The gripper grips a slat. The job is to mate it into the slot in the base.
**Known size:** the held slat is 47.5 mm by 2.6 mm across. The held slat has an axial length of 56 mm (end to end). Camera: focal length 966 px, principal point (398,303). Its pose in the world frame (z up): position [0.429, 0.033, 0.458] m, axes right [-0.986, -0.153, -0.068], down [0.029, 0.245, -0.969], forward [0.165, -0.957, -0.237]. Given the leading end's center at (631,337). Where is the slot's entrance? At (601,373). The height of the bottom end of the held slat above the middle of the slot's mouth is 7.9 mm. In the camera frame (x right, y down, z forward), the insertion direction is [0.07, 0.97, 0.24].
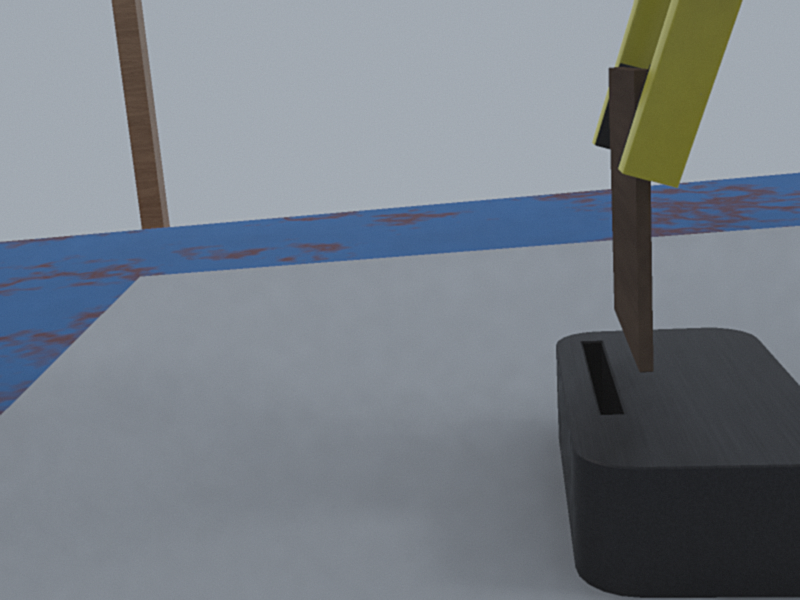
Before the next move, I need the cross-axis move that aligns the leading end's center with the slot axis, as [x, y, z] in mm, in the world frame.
[6.5, 0.1, 0.0]
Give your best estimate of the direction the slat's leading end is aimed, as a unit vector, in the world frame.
[-0.01, 0.00, -1.00]
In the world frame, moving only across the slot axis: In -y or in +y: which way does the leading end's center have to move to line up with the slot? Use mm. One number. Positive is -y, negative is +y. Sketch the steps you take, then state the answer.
Move right ≈ -6.5 mm, along [-1.00, 0.06, 0.00]
Move away from the camera ≈ -0.4 mm, along [-0.06, -1.00, 0.00]
y: -6.5 × 0.06 + -0.4 × -1.0 = 0.0 mm
So: 0.0
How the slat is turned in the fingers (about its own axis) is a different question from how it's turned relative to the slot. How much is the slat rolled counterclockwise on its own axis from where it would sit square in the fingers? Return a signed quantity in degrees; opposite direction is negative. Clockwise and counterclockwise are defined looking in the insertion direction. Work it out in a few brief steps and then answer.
Across its leading end, its midline runs from (625,338) to (638,337)
Square in the fingers, that would run from (625,338) to (638,337)
So it's rolled about 0°
So: 0
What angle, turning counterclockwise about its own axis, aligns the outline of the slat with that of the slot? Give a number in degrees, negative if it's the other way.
0
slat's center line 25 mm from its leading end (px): (629,221)
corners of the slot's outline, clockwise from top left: (582,341), (601,341), (624,413), (600,414)
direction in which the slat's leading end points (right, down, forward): [0.08, 0.97, 0.24]
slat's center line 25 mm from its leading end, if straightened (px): (630,221)
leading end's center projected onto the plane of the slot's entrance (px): (632,372)
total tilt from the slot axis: 0°
